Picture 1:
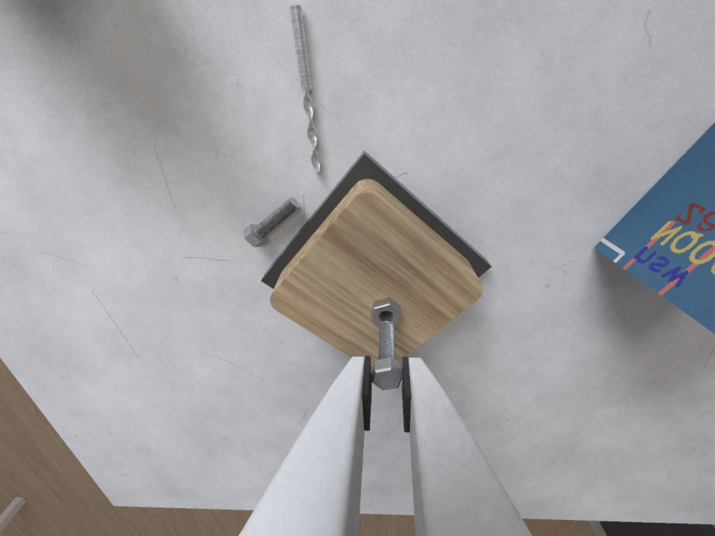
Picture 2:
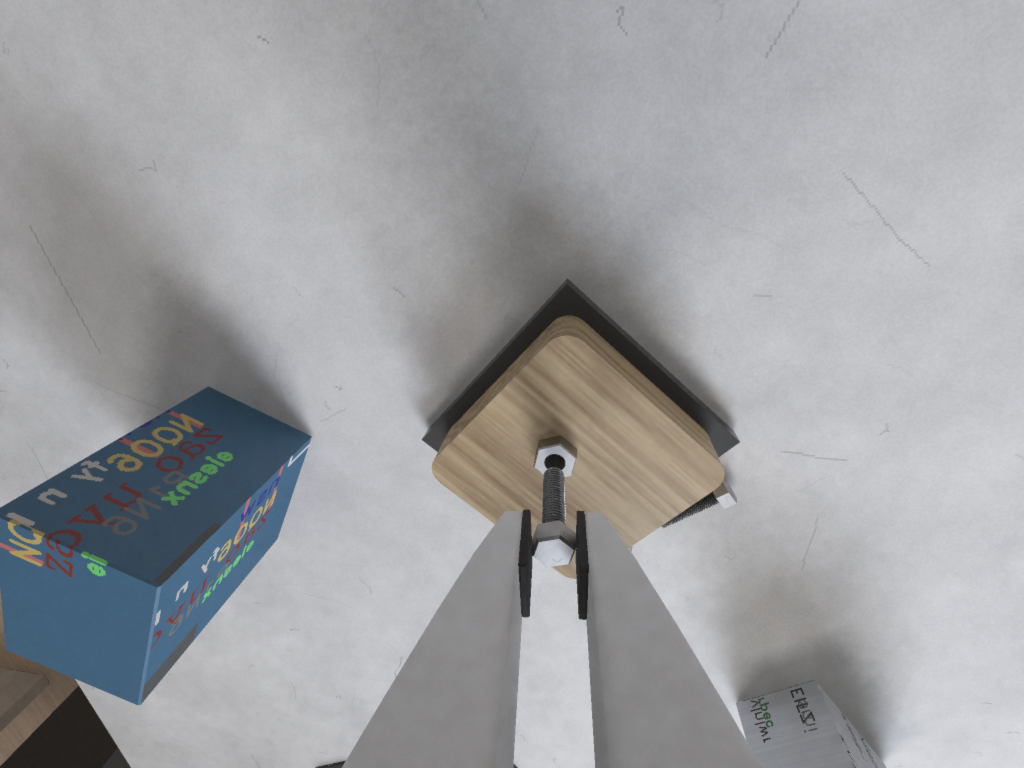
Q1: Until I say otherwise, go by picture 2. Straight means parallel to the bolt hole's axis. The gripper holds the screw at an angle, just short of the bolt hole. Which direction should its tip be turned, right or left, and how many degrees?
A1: Right, 3.4 degrees
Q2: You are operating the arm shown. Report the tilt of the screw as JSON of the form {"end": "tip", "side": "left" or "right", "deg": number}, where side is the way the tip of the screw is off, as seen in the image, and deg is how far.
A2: {"end": "tip", "side": "left", "deg": 3.4}
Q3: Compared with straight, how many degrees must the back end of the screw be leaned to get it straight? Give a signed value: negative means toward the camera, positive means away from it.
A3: -2.2°
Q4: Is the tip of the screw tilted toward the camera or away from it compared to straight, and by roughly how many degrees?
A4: Toward the camera, 2.2°
